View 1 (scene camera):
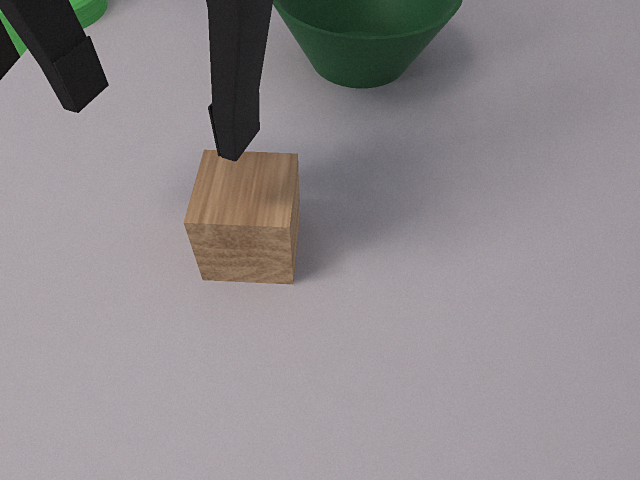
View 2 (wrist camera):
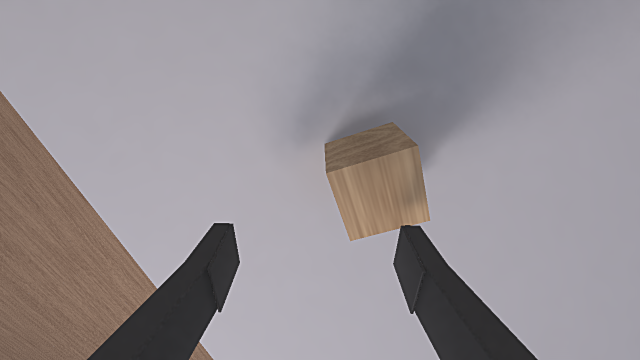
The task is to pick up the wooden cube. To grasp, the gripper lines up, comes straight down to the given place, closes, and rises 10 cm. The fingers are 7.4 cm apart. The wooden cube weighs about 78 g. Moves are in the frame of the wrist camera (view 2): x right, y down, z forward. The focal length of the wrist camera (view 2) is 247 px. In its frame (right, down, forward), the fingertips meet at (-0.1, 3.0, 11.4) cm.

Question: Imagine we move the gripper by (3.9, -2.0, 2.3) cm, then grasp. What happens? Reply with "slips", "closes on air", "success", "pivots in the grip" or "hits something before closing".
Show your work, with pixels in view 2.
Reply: Open fingertips: (320, 197) and (453, 199)
Their height above the table: 5.6 cm
Way in: clear.
Between the pads: nothing. They close 0.5 cm short of it.
Answer: closes on air
